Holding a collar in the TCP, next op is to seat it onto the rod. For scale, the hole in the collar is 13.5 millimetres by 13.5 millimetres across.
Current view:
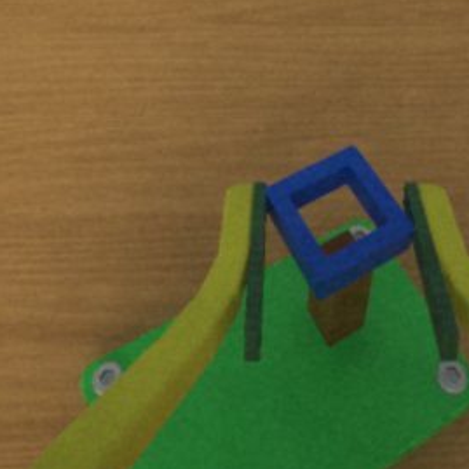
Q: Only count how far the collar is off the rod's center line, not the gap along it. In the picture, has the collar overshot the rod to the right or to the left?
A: It has overshot to the left.
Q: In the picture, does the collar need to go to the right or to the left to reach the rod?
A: It needs to go to the right.
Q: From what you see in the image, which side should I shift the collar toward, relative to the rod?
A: The right
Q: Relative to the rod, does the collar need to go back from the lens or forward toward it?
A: Back from the lens, 1.2 mm.
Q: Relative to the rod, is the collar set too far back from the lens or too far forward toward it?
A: Too far forward toward the lens, 1.2 mm.
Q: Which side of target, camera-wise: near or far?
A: Near.
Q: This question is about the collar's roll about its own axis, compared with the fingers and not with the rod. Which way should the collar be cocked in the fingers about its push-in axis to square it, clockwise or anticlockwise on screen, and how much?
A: clockwise, 29°
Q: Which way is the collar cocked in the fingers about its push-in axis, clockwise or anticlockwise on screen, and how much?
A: anticlockwise, 29°
